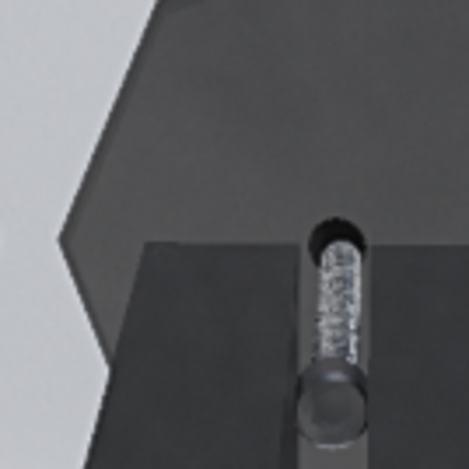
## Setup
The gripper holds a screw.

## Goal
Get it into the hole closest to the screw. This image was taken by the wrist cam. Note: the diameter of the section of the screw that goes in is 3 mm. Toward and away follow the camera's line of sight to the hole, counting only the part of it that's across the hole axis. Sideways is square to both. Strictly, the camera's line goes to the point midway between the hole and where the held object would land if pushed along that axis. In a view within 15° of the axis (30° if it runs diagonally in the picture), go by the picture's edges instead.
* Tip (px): (341, 260)
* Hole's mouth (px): (337, 246)
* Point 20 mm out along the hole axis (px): (299, 338)
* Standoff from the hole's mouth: 5.1 mm
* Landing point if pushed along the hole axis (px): (349, 240)
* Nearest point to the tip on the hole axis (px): (328, 267)
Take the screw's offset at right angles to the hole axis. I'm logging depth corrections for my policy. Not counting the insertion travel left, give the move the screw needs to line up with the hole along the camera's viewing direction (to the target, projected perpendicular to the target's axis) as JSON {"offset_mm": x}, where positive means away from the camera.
{"offset_mm": 0.9}
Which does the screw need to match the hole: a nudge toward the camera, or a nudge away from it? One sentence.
It needs a nudge away from the camera.
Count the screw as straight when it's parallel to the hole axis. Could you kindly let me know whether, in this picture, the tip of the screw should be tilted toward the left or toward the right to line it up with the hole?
The tip should be tilted toward the right.
